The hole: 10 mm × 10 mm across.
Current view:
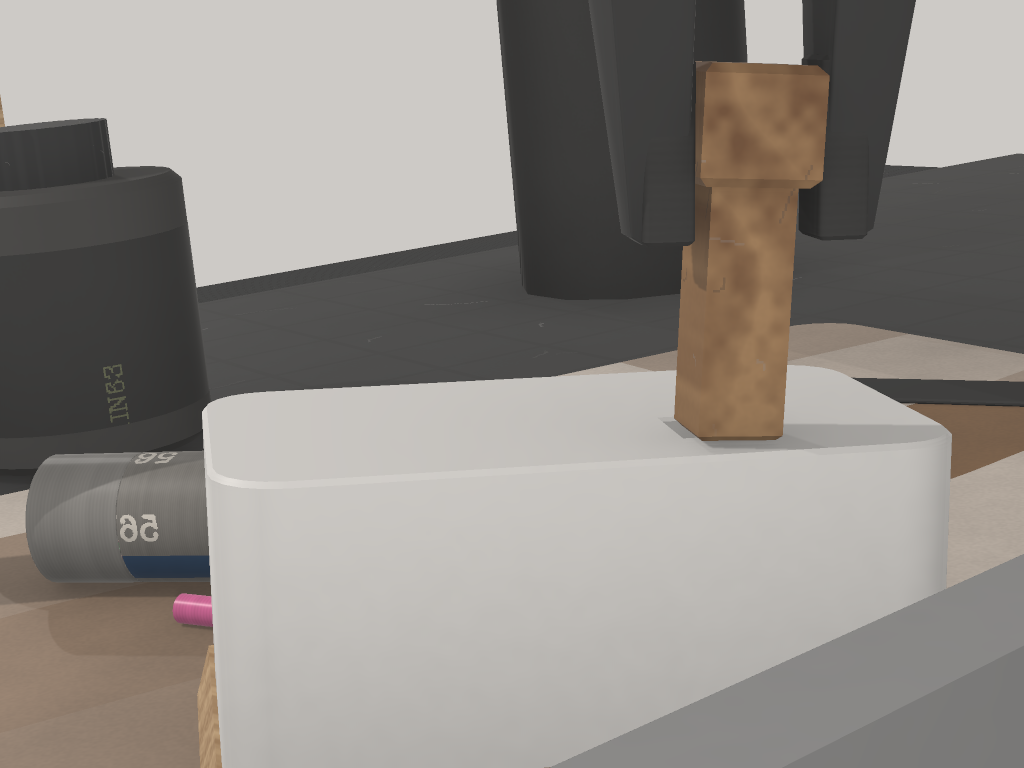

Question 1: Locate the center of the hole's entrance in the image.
(714, 425)
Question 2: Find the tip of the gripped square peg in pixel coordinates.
(727, 432)
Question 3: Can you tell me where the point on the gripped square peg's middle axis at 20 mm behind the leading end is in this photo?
(737, 257)
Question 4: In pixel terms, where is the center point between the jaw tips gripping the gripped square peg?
(747, 239)
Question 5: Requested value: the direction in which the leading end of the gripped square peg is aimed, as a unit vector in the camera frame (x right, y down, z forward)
[-0.03, 0.98, 0.19]
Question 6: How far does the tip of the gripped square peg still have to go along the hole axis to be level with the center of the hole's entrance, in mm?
0.4 mm
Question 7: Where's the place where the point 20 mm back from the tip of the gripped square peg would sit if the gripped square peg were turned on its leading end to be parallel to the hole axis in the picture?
(728, 257)
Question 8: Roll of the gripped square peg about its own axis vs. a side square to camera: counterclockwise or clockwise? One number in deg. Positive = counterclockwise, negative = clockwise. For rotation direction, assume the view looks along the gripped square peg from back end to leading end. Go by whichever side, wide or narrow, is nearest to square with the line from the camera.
+18
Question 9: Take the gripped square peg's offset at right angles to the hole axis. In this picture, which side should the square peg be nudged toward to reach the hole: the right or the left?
It should be nudged toward the left.
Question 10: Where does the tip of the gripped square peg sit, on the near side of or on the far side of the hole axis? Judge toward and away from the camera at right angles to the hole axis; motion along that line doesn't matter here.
Near side
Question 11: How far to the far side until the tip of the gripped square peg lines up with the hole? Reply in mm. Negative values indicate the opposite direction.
+5.1
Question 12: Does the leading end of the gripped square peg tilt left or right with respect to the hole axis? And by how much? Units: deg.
Left, 3 degrees
